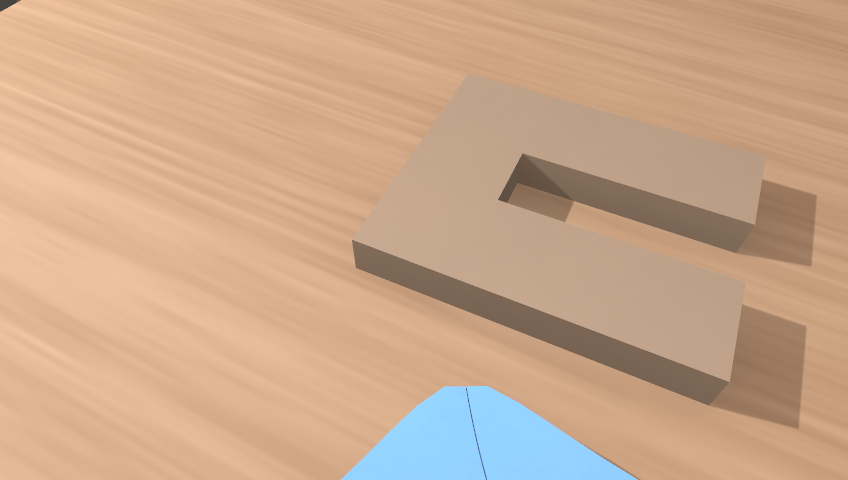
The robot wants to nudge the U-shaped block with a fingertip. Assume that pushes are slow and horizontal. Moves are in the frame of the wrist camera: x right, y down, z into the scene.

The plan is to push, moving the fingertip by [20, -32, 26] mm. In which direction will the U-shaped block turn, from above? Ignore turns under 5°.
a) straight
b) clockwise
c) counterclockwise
a
